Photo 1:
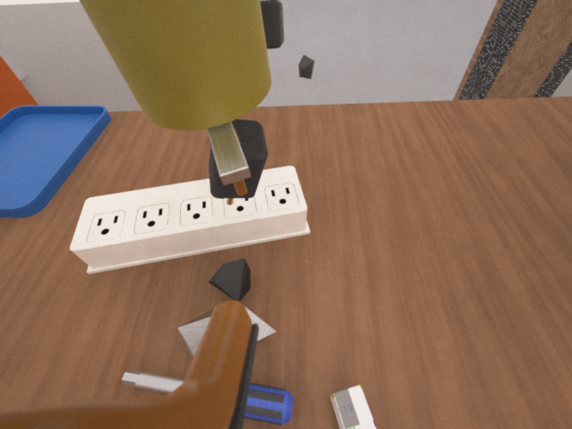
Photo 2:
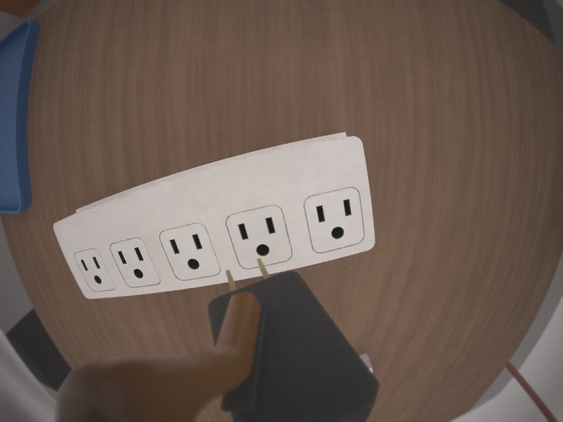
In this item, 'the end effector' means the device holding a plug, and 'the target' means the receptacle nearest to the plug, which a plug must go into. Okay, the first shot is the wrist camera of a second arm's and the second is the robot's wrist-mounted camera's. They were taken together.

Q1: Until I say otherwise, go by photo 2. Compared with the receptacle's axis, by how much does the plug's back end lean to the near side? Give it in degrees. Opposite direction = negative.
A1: -3

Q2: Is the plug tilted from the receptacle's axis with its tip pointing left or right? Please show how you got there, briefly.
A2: Tip at [248, 279]
50 mm back along its center line: [297, 389]
If it were straight, that would be at [233, 387]
The difference has a component of 66.5 px right
At about 4.1 px/mm, that's 66.5 / 4.1 = 16.2 mm
Its back end leans asin(16.2 / 50) = 19° that way, so its tip points left
=> left

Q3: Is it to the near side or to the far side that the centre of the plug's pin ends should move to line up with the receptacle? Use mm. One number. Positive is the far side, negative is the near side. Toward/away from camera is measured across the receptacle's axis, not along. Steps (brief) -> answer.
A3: Photo 2: tip at [248, 279], receptacle at [259, 238]
Photo 1: tip at [228, 196], receptacle at [239, 203]
Let g be the gap along the axis, d the offset away from photo 2's camera, and s the offset to the right in photo 2
s ≈ -2.2 mm
In photo 2 it looks 16.7 mm out along the axis: 0.39 g + 0.92 d + 0.02 s = 16.7
In photo 1 it looks 7.0 mm out along the axis: 0.67 g - 0.66 d - 0.35 s = 7.0
Solving: g = 19.2 mm, d = 10.1 mm
=> -10.1
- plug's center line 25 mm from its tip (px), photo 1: [232, 176]
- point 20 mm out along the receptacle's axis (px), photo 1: [235, 186]
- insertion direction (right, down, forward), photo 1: [0.04, 0.62, 0.78]
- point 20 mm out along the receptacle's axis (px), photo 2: [257, 259]
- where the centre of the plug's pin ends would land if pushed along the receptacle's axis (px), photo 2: [252, 257]
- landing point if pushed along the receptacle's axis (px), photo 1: [233, 212]

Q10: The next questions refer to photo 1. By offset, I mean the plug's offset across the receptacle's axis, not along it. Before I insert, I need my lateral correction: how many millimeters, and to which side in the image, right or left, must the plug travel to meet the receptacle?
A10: 6.8 mm, right

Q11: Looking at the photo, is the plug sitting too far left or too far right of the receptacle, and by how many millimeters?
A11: Too far left, 6.8 mm
